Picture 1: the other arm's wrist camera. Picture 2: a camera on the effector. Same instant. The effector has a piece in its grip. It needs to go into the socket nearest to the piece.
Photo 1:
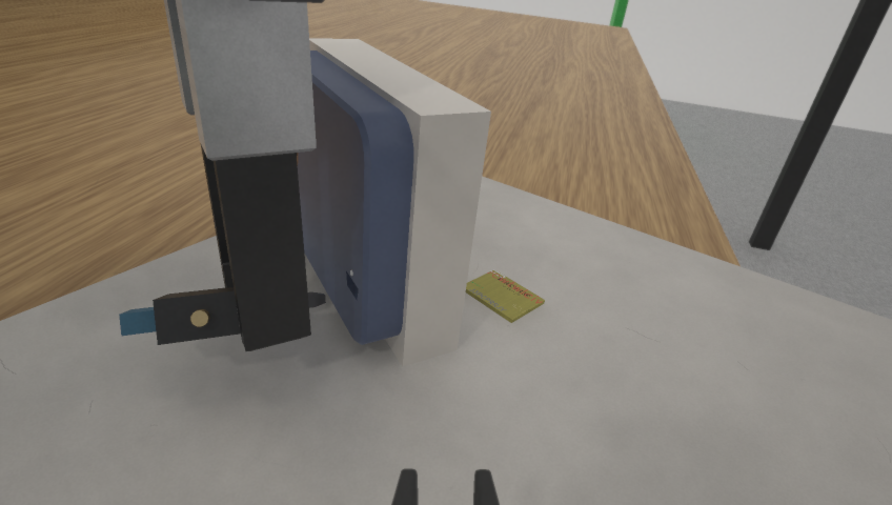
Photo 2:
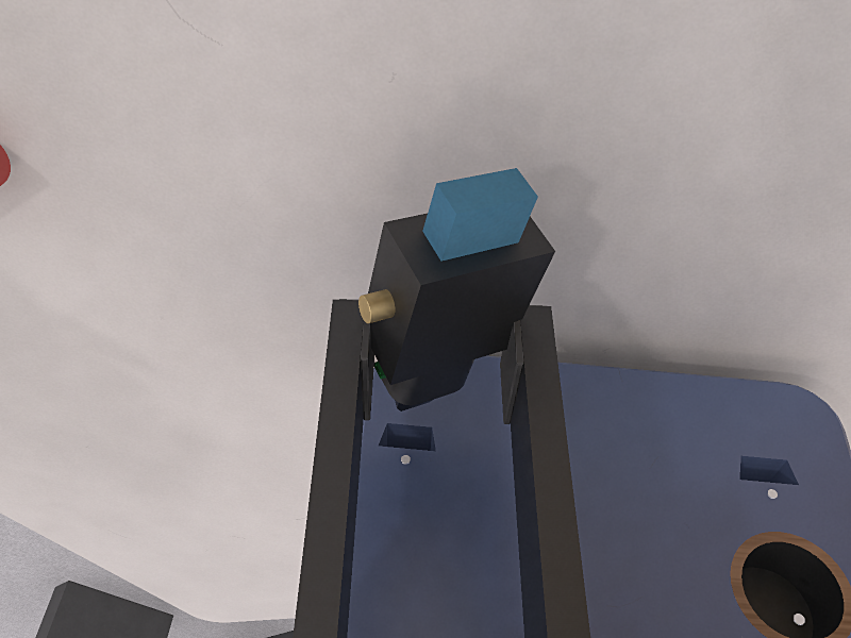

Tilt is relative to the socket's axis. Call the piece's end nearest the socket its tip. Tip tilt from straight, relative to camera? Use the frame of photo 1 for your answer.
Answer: 8° toward the camera.
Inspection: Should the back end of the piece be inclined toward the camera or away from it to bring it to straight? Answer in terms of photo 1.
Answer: The back end should be inclined 8° toward the camera.
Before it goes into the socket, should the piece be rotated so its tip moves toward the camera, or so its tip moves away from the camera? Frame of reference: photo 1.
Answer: It should be rotated so its tip moves away from the camera.
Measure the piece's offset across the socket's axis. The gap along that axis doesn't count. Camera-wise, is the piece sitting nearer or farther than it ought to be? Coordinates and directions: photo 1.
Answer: farther
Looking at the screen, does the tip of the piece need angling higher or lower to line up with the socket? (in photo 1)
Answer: Higher
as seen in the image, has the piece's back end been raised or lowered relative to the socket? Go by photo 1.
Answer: it's been raised.
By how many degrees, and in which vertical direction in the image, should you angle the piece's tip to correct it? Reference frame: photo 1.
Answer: 6° up
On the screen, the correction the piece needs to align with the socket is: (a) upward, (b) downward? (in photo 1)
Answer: (a) upward
